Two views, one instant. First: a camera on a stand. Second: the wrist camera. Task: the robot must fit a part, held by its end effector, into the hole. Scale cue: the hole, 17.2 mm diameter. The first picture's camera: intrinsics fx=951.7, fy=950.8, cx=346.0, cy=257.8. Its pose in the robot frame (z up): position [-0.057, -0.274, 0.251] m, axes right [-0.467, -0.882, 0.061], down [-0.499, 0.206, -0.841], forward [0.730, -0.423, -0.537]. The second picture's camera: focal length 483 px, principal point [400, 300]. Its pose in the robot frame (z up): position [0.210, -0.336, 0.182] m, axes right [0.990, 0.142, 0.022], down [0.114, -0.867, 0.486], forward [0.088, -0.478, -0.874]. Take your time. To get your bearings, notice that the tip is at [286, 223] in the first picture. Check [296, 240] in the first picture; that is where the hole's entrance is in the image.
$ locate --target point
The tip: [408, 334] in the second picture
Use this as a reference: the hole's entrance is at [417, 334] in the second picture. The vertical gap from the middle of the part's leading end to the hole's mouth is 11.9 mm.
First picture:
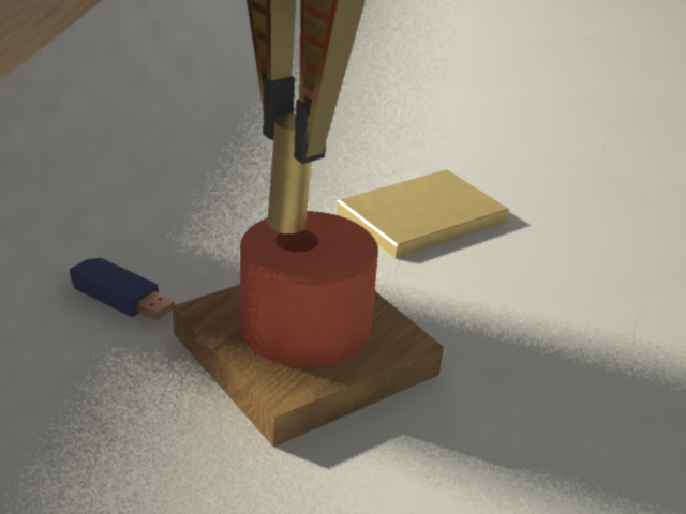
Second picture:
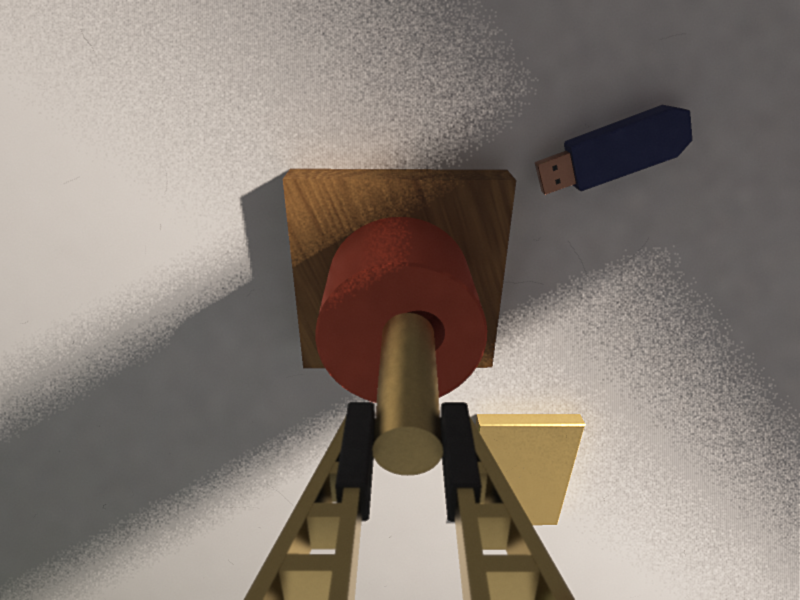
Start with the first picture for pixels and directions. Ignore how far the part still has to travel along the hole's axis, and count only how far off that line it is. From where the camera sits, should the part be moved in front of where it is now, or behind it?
behind
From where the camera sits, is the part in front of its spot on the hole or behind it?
in front
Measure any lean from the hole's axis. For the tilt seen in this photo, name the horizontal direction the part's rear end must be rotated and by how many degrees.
Left, 3°
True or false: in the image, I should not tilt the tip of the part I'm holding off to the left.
True
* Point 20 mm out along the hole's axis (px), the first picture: [298, 196]
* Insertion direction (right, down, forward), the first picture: [-0.06, 0.84, 0.54]
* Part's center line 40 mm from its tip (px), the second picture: [407, 443]
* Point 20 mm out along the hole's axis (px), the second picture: [421, 373]
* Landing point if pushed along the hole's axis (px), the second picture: [406, 313]
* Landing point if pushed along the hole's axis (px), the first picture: [285, 249]
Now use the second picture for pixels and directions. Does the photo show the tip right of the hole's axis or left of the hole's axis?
Left
